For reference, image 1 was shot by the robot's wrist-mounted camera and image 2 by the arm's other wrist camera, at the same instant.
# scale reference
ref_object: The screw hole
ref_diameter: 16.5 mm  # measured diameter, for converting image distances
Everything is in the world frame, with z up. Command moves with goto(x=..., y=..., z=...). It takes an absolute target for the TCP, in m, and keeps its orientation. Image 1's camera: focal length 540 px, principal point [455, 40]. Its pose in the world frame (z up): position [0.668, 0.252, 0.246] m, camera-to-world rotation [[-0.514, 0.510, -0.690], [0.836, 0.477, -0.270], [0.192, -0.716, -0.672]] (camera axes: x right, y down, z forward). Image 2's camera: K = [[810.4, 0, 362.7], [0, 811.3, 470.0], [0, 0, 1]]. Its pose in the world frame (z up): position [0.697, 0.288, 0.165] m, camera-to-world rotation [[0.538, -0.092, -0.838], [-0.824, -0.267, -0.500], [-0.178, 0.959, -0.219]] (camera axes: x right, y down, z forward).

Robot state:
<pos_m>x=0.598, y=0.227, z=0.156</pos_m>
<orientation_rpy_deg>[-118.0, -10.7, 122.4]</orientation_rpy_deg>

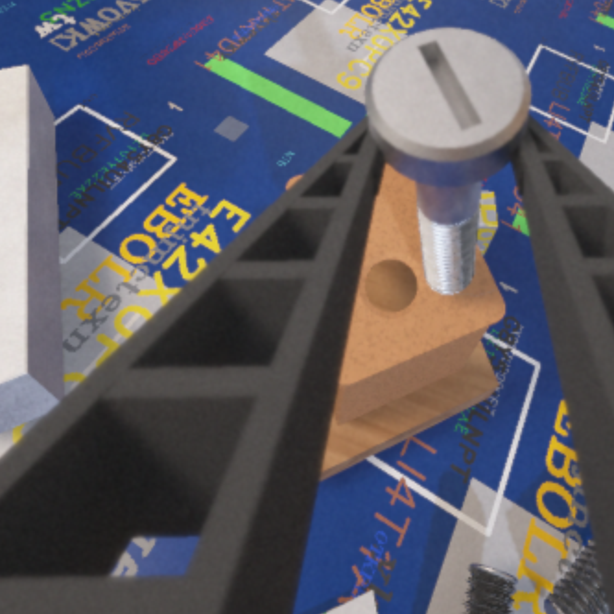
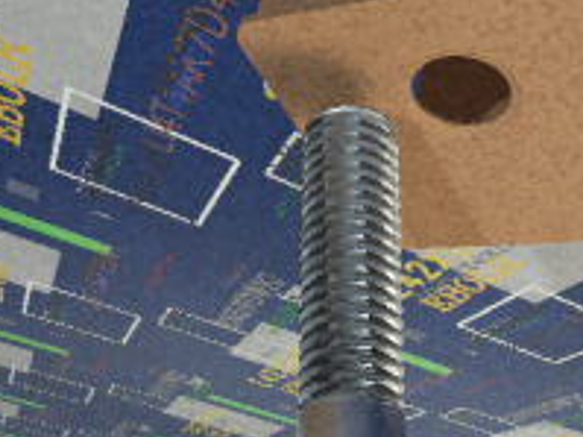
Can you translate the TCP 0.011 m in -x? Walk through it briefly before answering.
Now at x=0.598, y=0.227, z=0.156
Move by x=-0.011, y=0.000, z=0.000
x: 0.598 - 0.011 = 0.587
y: 0.227 + 0.000 = 0.227
z: 0.156 + 0.000 = 0.156
So: goto(x=0.587, y=0.227, z=0.156)
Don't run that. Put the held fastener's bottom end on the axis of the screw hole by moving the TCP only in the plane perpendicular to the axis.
goto(x=0.609, y=0.214, z=0.156)
